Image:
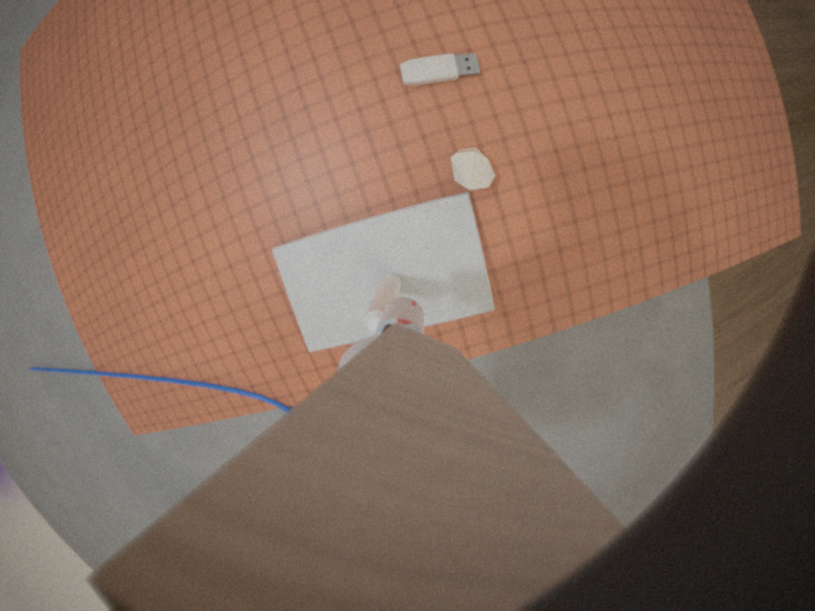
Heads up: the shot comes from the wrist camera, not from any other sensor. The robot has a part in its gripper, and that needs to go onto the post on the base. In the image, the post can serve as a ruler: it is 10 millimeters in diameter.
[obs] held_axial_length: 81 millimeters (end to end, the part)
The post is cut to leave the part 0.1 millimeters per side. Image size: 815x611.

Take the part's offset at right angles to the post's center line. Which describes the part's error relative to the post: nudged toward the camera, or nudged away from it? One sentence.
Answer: It's nudged toward the camera.
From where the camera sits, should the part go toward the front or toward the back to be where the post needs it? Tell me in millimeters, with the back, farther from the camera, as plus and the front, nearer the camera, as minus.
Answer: +7 mm
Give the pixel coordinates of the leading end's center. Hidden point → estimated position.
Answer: (403, 317)
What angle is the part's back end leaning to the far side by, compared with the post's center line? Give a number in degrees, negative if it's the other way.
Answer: 0
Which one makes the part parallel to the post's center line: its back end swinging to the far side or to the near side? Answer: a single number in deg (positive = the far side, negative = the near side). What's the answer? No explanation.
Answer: 0
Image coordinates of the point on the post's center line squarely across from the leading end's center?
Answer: (374, 326)
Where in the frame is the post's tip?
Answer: (375, 324)
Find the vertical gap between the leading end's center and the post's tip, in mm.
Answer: 2 mm
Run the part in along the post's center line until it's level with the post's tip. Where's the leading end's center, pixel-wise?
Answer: (403, 315)
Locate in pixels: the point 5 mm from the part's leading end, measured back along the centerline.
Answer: (402, 322)
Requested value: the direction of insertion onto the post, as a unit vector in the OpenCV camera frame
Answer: [0.06, -0.32, 0.95]
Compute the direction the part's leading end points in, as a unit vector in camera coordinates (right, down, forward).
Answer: [0.06, -0.32, 0.95]
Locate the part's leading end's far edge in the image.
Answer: (397, 335)
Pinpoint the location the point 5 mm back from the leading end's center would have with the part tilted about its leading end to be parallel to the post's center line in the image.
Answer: (402, 322)
